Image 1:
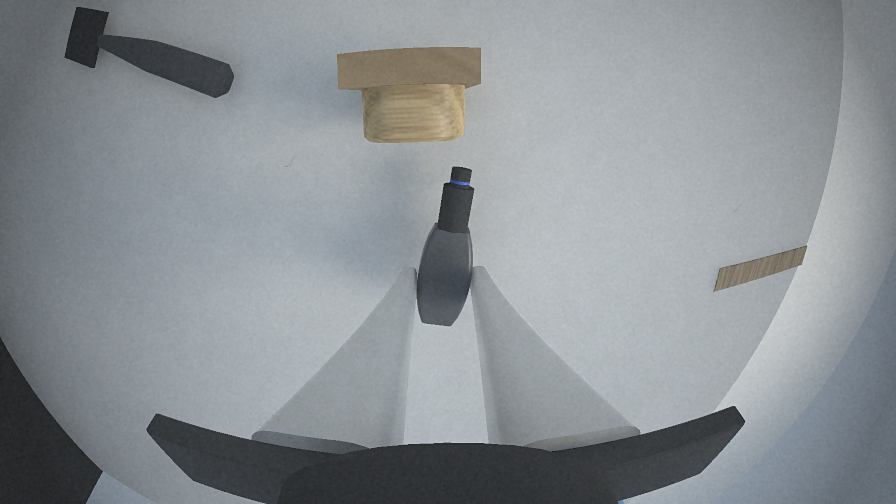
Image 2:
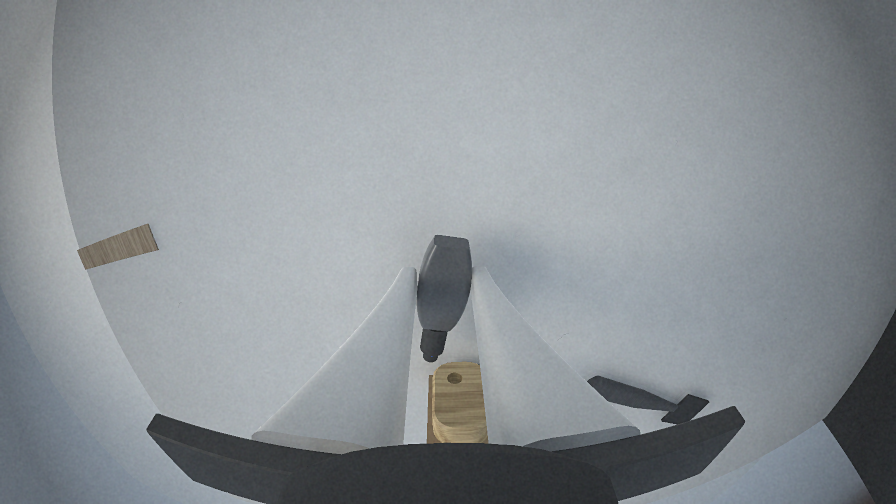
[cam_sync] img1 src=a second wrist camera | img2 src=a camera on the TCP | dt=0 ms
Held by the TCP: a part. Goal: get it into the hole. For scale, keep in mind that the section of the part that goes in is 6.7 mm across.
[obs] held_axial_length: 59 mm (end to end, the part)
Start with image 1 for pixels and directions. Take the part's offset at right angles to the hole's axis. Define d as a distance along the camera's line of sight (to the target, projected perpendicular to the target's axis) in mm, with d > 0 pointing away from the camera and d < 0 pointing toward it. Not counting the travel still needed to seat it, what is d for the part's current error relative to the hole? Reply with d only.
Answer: 1
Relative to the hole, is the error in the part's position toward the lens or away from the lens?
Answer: Away from the lens
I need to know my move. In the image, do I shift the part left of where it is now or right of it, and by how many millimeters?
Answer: Left of it, 11 mm
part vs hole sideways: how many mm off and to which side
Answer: 11 mm, right
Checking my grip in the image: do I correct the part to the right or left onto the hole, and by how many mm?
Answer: Left, 11 mm
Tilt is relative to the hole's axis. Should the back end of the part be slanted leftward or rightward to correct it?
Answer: It should be slanted rightward.
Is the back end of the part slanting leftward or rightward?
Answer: It slants leftward.
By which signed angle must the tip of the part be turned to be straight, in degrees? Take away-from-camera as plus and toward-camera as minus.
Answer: -4°
